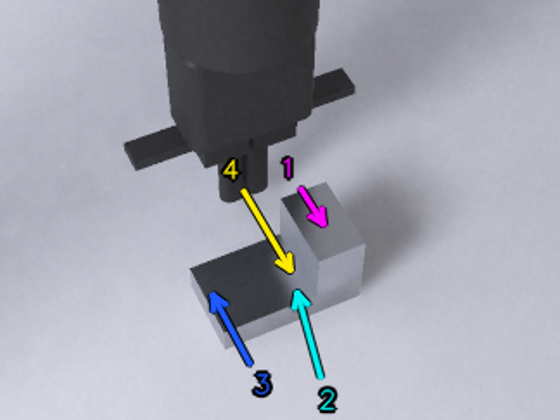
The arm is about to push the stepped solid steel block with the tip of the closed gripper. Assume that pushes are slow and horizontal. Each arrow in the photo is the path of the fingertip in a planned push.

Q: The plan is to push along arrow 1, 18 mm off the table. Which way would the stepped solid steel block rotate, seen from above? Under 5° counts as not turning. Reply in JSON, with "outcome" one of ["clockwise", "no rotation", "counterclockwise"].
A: {"outcome": "clockwise"}
